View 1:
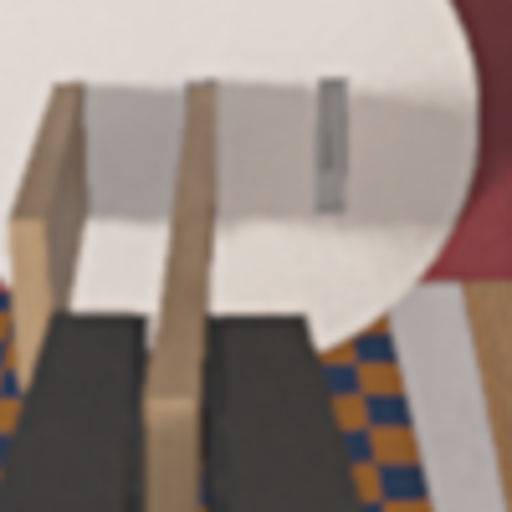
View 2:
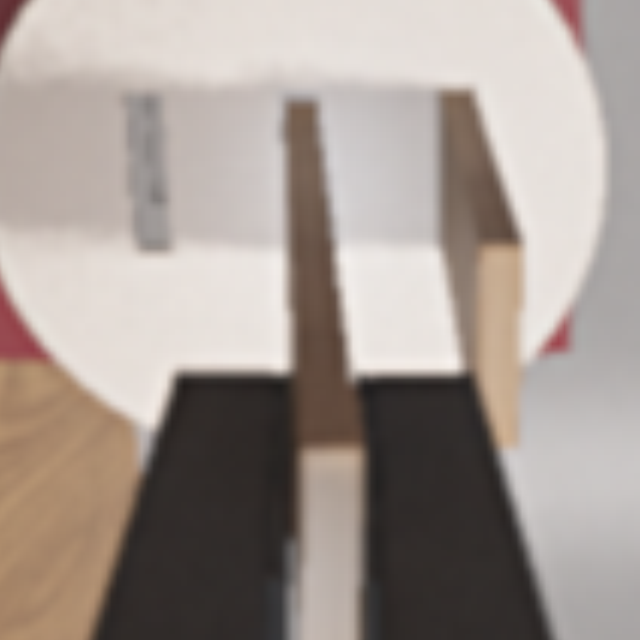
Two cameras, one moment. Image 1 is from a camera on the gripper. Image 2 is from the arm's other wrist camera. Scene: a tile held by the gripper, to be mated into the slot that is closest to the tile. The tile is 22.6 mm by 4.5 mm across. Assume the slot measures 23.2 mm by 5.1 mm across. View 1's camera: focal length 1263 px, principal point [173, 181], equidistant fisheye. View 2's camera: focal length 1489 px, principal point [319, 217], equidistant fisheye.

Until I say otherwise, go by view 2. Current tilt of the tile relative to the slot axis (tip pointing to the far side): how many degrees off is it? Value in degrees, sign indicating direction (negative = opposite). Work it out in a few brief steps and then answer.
Tip at [300, 181]
50 mm back along its center line: [312, 344]
If it were straight, that would be at [290, 348]
The difference has a component of 4.6 px to the near side
At about 8.96 px/mm, that's 4.6 / 8.96 = 0.5 mm
Its tail end leans asin(0.5 / 50) = 1° that way, so its tip points to the far side
So: 1

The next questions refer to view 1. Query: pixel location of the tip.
[202, 154]

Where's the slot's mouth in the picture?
[201, 149]

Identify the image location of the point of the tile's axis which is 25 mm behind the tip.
[197, 218]

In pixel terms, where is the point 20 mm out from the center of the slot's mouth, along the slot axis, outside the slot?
[203, 196]

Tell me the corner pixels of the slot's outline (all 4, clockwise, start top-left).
[183, 78], [216, 77], [218, 217], [186, 218]

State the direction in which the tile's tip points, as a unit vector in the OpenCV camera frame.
[0.05, -0.37, 0.93]

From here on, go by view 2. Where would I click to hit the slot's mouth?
[302, 172]

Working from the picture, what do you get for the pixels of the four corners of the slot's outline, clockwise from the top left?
[280, 89], [319, 88], [323, 252], [285, 253]

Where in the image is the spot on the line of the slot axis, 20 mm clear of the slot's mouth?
[299, 227]

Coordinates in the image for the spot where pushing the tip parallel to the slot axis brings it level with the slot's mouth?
[300, 174]

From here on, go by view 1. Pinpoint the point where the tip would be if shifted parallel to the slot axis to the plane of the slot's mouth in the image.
[202, 148]
